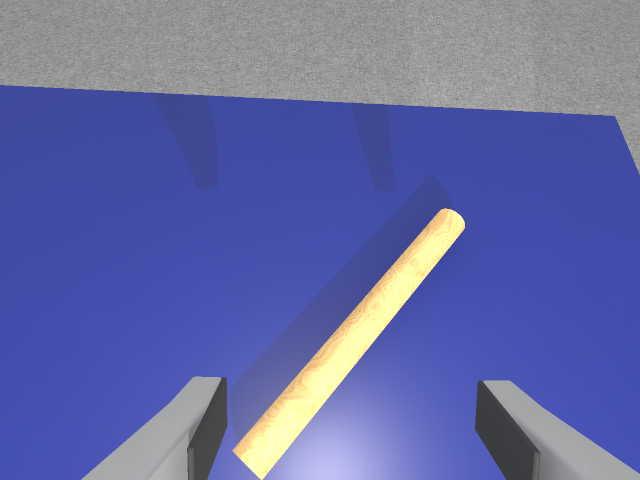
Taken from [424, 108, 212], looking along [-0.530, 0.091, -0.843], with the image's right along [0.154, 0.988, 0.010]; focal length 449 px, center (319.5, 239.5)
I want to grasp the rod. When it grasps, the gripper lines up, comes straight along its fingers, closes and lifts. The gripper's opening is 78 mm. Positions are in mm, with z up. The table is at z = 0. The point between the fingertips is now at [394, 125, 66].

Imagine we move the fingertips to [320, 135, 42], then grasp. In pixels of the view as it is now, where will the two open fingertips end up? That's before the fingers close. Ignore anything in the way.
[252, 242] and [426, 245]

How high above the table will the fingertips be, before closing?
42 mm

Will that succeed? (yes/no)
no
